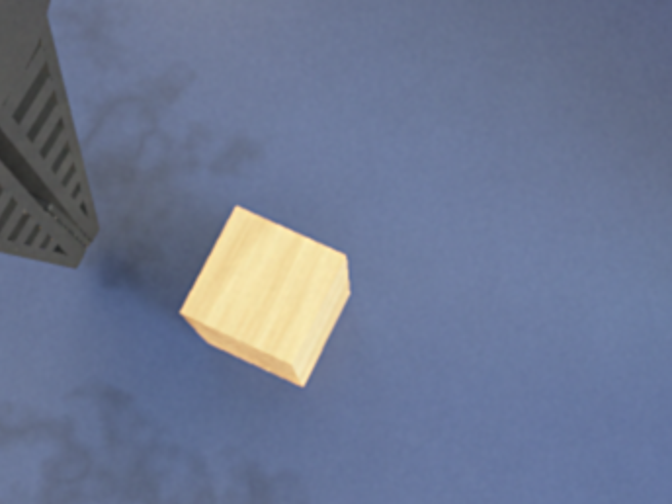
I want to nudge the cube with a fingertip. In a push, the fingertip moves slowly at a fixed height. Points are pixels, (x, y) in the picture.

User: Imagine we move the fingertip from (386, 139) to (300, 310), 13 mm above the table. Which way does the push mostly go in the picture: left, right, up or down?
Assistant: down

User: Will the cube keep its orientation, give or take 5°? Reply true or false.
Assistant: false
